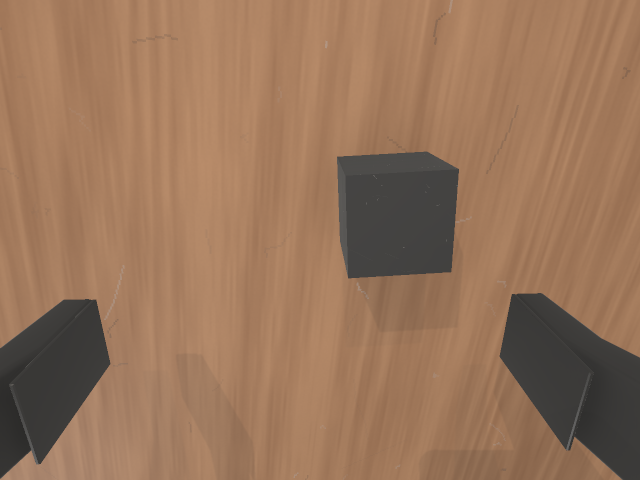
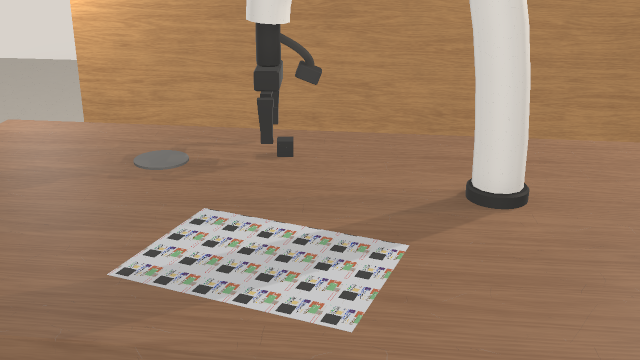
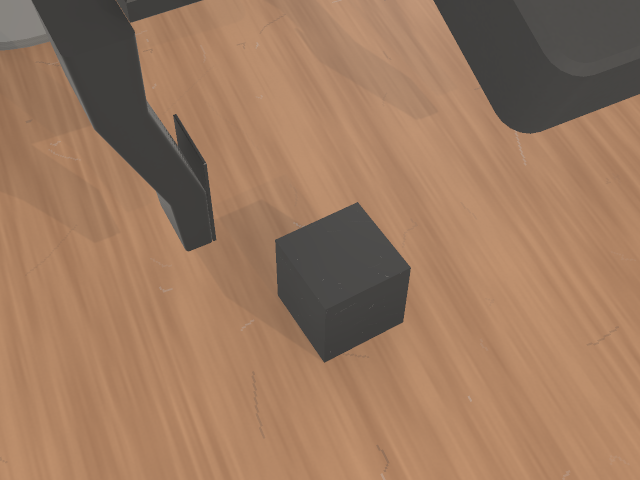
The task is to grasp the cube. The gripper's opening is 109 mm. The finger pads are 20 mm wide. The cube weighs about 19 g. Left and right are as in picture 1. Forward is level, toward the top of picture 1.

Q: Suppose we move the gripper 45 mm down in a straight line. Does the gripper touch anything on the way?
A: Yes
